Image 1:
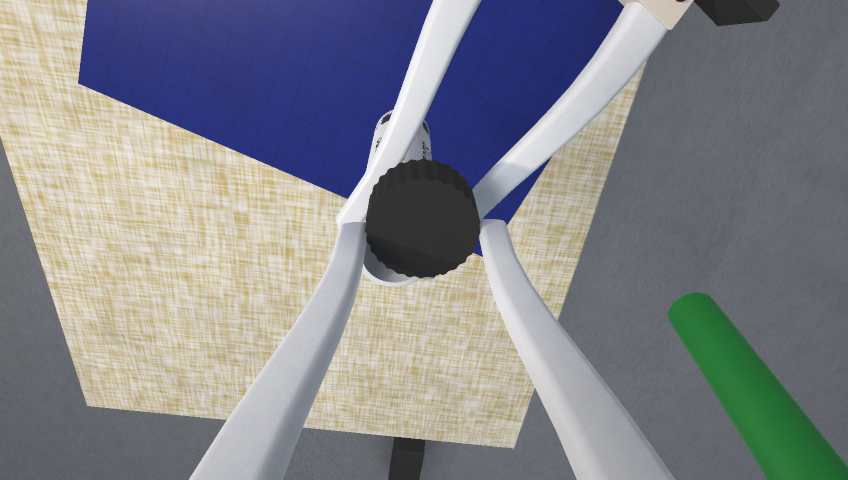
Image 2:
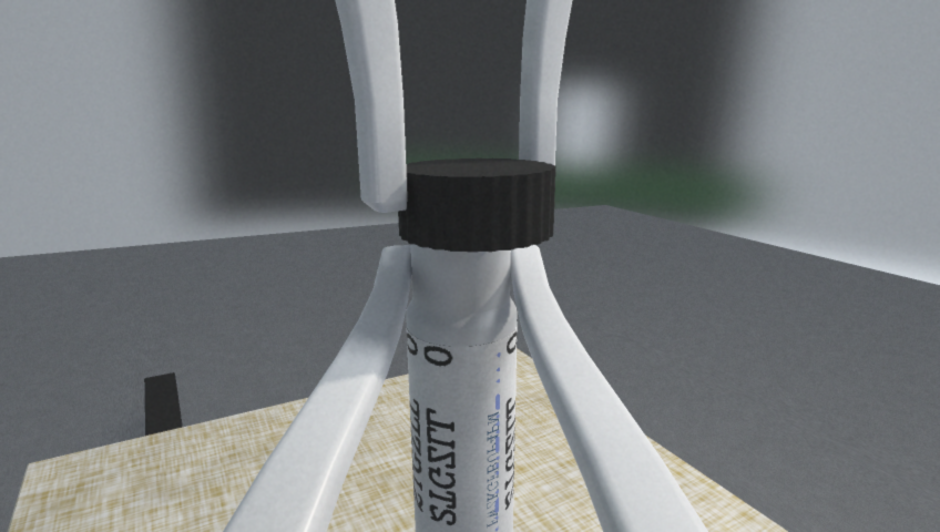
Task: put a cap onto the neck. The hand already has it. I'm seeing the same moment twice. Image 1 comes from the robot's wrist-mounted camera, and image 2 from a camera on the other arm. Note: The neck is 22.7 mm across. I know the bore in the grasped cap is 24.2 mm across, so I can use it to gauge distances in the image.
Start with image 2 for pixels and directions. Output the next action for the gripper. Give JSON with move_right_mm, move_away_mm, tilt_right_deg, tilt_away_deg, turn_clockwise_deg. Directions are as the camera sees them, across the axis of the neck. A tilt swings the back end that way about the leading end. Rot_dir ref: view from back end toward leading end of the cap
{"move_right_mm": -3.2, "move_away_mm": 18.2, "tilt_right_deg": 0, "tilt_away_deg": 0, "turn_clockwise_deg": 0}
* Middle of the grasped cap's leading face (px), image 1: x=422, y=208
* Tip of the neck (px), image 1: x=393, y=256
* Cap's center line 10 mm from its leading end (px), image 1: x=422, y=226
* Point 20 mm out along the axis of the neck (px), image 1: x=390, y=299
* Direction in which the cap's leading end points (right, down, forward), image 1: [-0.02, -0.52, 0.85]
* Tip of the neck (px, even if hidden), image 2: x=460, y=217
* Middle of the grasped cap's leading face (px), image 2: x=476, y=231
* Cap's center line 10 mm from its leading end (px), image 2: x=475, y=179
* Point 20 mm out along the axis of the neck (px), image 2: x=459, y=124
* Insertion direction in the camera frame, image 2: [0.01, 0.96, 0.29]
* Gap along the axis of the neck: 0.0009 m
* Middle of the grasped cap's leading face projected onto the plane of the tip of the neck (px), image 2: x=476, y=236
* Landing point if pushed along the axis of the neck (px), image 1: x=422, y=207
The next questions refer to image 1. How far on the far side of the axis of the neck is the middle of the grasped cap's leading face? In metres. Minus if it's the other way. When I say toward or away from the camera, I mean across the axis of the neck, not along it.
-0.0168
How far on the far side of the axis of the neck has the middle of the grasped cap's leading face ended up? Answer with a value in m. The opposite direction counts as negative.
-0.0168
